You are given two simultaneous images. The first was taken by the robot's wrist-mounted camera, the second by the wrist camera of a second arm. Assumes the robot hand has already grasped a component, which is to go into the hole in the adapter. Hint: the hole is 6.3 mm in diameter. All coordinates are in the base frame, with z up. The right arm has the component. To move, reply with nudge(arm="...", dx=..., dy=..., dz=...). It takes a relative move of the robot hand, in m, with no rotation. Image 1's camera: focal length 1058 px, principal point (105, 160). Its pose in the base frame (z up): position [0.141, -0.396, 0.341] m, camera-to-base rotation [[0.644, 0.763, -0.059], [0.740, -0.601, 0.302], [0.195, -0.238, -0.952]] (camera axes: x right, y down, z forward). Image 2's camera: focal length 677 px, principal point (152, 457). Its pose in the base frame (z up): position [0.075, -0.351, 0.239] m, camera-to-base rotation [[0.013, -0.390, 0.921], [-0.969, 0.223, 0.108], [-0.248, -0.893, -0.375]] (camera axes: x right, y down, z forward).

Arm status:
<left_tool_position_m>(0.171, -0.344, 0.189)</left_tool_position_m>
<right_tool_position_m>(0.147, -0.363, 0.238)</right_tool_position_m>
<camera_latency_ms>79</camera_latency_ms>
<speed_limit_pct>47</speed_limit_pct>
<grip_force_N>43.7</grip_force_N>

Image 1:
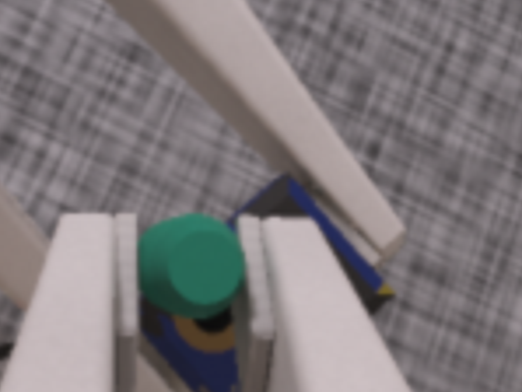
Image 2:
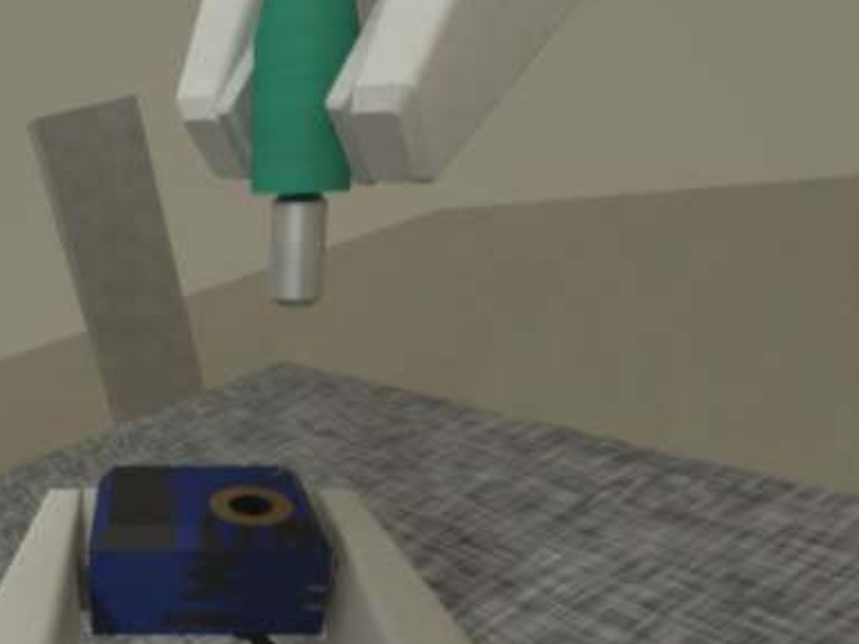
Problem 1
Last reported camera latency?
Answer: 79 ms
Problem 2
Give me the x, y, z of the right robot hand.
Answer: (0.147, -0.363, 0.238)
